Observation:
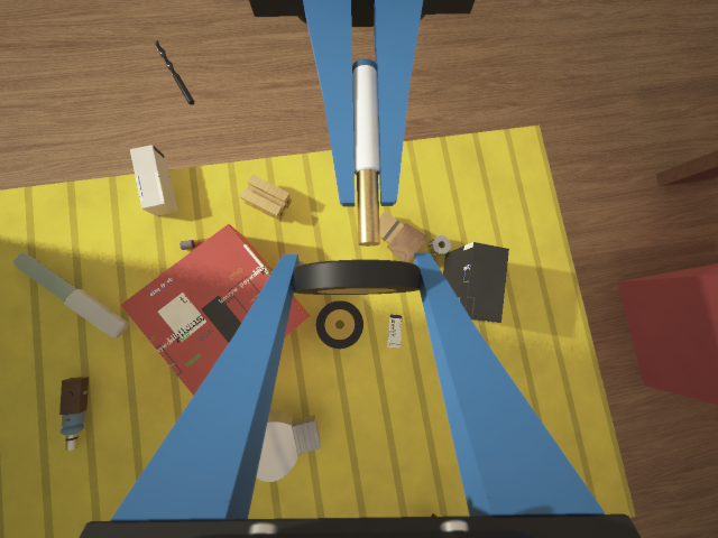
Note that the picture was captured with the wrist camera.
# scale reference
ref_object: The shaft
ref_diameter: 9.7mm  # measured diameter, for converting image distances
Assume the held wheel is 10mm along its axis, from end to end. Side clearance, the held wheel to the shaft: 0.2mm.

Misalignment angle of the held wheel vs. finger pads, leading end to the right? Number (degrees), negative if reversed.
-1
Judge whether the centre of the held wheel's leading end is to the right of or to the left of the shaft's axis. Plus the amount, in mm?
5.9 mm left
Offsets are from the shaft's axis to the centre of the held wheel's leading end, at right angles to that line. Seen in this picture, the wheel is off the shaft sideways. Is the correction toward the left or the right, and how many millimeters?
Toward the right, 5.9 mm
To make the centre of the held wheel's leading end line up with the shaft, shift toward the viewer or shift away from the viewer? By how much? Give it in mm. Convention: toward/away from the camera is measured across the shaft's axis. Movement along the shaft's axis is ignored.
Can't tell exactly from this view: probably between 10.0 mm toward and 1.0 mm away. A closer look or another angle would help.
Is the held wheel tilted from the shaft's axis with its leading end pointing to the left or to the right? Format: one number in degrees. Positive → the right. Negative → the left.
0
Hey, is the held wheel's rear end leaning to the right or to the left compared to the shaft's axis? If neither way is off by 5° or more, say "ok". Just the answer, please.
ok
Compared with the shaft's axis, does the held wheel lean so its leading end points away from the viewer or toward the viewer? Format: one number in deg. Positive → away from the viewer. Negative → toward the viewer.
0
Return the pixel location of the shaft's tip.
(369, 244)
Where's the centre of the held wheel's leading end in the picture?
(356, 269)
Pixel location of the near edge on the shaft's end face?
(369, 241)
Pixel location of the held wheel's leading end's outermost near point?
(354, 259)
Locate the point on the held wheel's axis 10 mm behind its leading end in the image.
(356, 291)
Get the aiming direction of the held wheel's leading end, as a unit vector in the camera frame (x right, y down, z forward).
[-0.02, -0.99, 0.16]
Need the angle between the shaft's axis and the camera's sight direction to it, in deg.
78
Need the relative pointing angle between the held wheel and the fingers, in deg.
45
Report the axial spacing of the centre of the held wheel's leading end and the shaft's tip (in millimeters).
10.2
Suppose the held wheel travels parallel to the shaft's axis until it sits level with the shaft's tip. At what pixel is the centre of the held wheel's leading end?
(356, 246)
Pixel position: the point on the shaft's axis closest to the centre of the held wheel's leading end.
(369, 267)
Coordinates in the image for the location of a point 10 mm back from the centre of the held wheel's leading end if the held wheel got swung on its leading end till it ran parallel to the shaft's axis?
(356, 291)
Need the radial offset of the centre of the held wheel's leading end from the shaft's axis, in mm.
8.2
